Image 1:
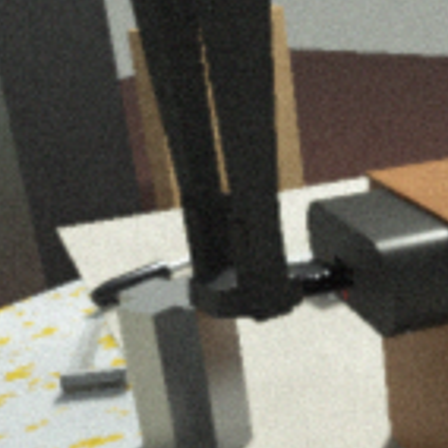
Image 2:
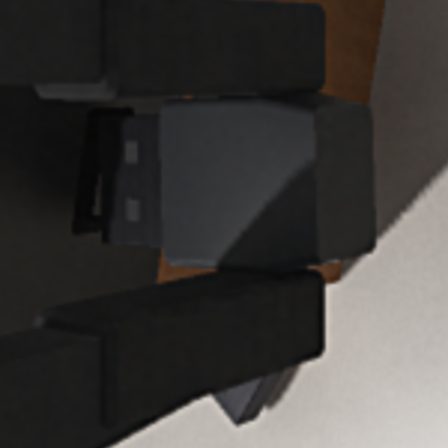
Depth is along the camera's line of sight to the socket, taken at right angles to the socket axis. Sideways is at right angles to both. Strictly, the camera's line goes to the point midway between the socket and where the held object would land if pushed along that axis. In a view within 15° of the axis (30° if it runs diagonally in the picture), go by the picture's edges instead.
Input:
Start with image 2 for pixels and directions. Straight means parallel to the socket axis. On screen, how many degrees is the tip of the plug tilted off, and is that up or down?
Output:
12°, down
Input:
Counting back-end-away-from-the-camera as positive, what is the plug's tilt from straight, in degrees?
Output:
-11 degrees
